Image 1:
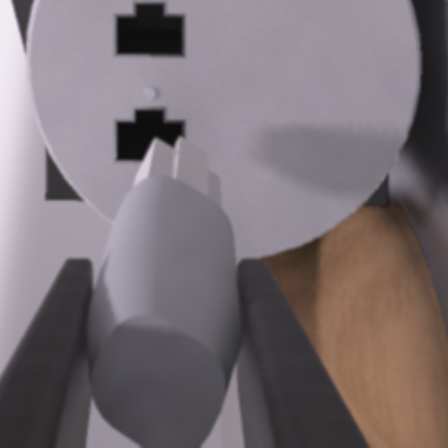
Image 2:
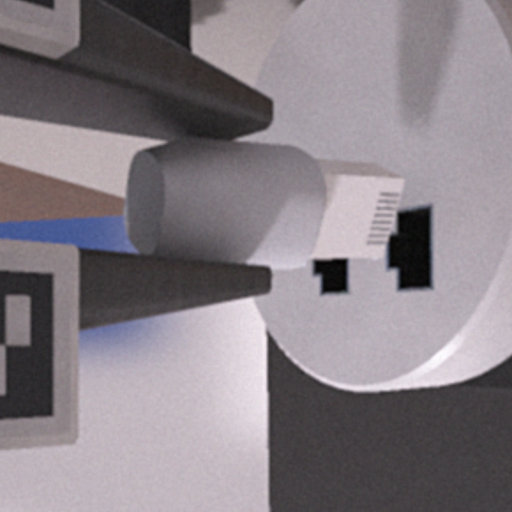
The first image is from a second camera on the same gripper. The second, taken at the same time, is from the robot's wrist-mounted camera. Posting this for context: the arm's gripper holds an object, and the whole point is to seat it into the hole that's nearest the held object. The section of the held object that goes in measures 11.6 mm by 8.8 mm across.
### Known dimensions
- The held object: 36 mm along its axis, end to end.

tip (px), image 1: (178, 175)
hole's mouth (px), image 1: (149, 141)
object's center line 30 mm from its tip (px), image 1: (163, 328)
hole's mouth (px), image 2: (414, 249)
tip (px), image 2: (380, 210)
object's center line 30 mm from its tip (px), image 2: (192, 204)
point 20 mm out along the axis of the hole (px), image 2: (310, 242)
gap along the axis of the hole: 8 mm
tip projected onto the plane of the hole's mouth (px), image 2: (419, 214)
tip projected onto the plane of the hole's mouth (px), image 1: (178, 148)

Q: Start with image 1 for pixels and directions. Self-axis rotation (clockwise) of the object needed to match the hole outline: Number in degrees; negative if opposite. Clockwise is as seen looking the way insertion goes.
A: -28

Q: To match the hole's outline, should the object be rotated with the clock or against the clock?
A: against

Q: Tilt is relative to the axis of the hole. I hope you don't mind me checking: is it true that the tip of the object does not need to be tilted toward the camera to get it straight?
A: No

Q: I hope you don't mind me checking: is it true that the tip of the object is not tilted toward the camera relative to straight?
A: Yes

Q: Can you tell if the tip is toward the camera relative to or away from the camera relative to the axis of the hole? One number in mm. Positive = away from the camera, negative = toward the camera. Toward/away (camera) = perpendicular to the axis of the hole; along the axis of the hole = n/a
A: +1

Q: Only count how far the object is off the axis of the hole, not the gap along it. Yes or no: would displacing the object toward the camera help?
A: Yes

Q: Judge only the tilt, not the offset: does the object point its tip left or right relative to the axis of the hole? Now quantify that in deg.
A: right, 3°

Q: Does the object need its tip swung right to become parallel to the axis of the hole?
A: no

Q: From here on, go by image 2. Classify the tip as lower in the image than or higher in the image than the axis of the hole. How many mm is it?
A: higher, 5 mm

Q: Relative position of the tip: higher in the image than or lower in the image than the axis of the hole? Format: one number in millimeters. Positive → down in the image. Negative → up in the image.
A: -5
